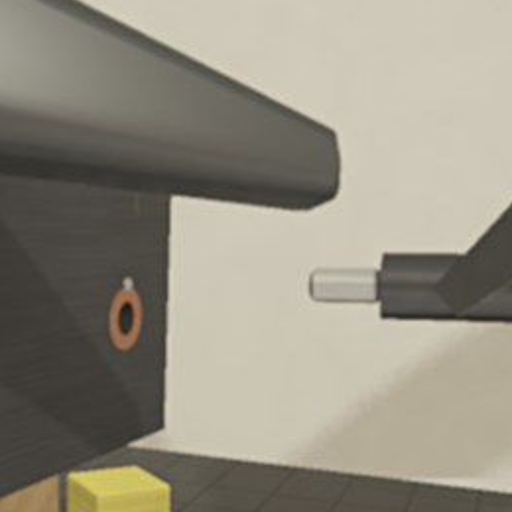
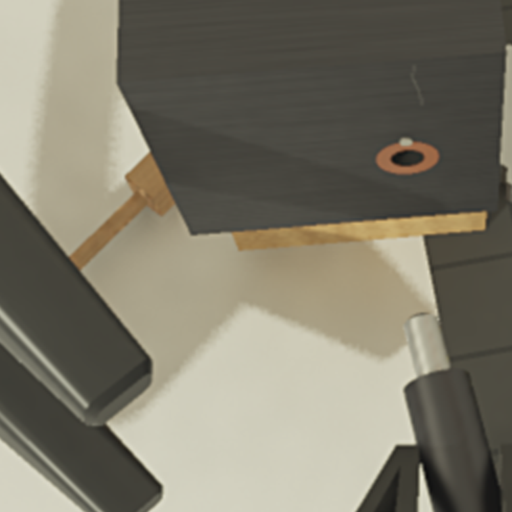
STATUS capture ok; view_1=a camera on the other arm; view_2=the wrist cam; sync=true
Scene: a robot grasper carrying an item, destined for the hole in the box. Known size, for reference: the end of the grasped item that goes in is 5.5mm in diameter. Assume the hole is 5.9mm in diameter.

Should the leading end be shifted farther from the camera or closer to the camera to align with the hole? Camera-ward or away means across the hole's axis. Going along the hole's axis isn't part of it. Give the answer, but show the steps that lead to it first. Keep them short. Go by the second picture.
The second picture: leading end at [419, 318], hole at [407, 158]
The first picture: leading end at [310, 284], hole at [126, 318]
Let g be the gap along the axis, d the offset away from the second picture's camera, and s the offset to the right in the second picture
s ≈ -0.2 mm
In the second picture it looks 24.5 mm out along the axis: 0.87 g + 0.5 d = 24.5
In the first picture it looks -7.9 mm across the axis (down is positive): 0.99 d - 0.13 s = -7.9
Solving: g = 32.8 mm, d = -8.0 mm
Answer: Farther

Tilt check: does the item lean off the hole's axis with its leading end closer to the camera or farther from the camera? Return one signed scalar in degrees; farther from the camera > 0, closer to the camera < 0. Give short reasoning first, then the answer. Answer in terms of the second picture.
If it were straight, the item would be seen about 68° from end-on
It's seen about 66° from end-on
Its tail end leans 68 - 66 = 2° closer to the camera, so its leading end points farther from the camera
Answer: 2

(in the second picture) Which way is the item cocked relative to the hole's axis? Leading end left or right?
Left
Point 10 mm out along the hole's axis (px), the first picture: [178, 323]
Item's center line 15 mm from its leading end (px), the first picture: [408, 286]
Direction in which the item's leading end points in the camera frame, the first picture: [-0.97, -0.04, 0.26]
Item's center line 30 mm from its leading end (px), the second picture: [467, 504]
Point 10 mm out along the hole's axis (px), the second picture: [411, 210]
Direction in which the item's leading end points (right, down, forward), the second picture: [-0.24, -0.88, 0.42]
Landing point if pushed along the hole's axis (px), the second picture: [404, 134]
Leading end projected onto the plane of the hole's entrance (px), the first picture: [126, 271]

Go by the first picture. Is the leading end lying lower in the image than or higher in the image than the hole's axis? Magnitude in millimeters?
Higher, 7.9 mm
